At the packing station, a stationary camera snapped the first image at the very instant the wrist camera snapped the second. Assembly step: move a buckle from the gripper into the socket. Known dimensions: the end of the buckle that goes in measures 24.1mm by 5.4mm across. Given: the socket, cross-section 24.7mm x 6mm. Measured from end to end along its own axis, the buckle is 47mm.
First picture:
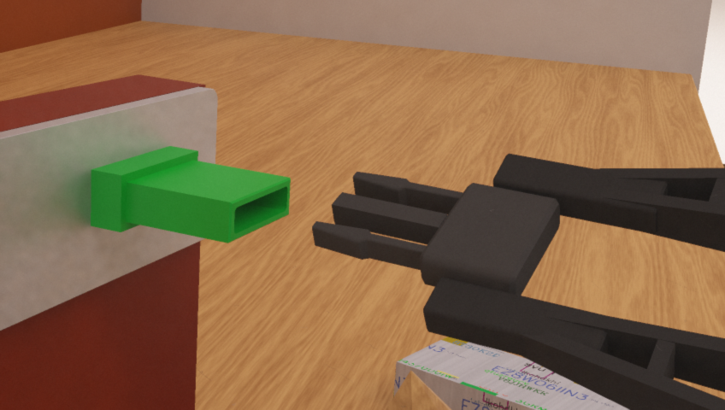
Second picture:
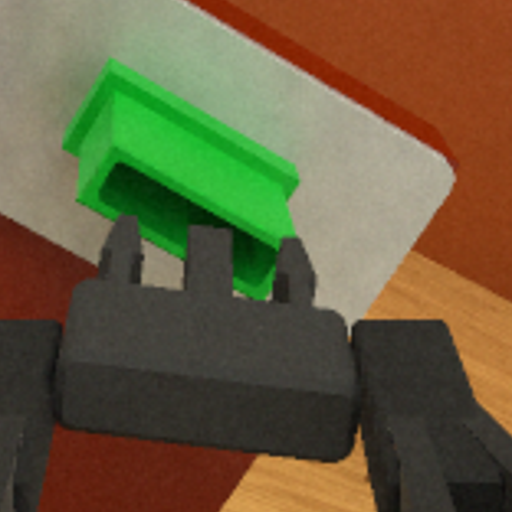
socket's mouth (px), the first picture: (261, 209)
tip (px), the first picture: (336, 207)
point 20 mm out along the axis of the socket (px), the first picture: (341, 224)
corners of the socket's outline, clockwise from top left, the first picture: (234, 208), (287, 185), (286, 210), (233, 234)
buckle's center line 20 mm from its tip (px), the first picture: (419, 225)
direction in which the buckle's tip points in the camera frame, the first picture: [-0.89, -0.19, 0.42]
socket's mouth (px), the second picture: (189, 225)
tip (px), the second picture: (206, 247)
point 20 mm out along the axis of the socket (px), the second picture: (195, 279)
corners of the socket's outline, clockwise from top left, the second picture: (117, 158), (282, 252), (257, 289), (93, 197)
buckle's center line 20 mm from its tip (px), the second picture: (206, 307)
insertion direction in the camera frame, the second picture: [-0.05, -0.38, 0.92]
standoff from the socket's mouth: 19.0 mm
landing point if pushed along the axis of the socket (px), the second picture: (200, 198)
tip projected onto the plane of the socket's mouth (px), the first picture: (261, 193)

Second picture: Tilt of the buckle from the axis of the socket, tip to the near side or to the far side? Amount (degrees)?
1° to the far side

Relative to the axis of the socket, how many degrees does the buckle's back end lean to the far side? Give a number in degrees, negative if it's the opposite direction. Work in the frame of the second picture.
-1

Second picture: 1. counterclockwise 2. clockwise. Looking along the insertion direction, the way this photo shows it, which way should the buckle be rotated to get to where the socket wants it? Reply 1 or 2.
2

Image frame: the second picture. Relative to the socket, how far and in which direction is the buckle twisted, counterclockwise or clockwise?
It's twisted 24° counterclockwise.

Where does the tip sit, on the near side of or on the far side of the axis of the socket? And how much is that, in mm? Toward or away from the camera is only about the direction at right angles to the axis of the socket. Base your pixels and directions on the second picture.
3.5 mm to the near side

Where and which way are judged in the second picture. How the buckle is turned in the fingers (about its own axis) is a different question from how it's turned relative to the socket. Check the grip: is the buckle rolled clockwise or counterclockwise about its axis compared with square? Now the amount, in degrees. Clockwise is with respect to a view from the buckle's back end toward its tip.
8° clockwise
